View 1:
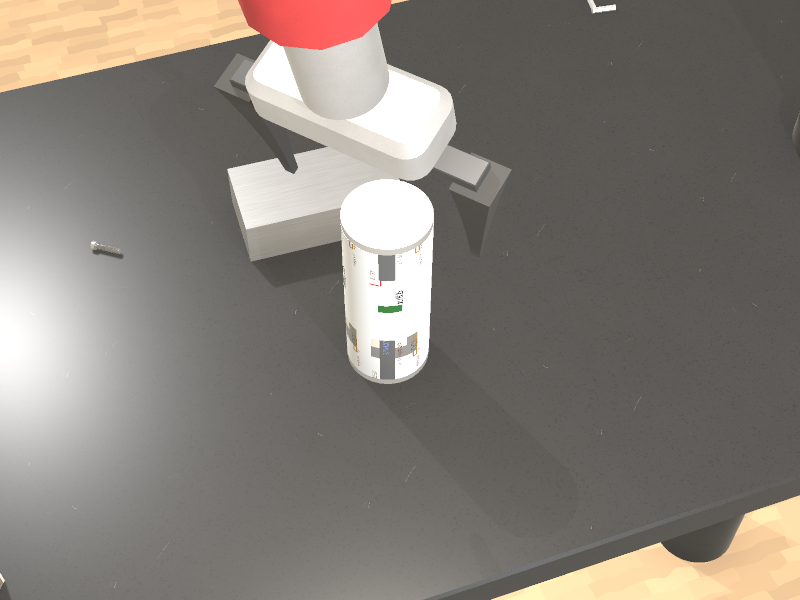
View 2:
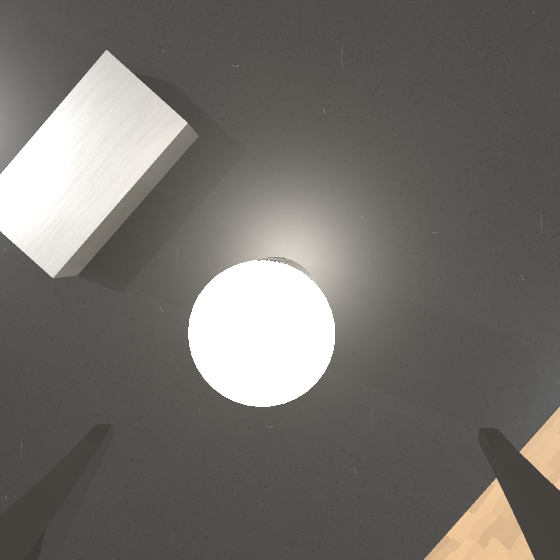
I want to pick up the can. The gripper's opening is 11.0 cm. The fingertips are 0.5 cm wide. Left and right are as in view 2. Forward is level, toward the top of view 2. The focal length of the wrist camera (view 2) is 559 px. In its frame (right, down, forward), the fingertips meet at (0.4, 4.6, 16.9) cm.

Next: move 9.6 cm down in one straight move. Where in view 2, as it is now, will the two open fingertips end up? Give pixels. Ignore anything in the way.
(179, 365) and (411, 367)

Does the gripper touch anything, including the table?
No.

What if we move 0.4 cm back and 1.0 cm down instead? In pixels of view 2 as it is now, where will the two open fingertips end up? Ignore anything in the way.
(124, 430) and (468, 434)
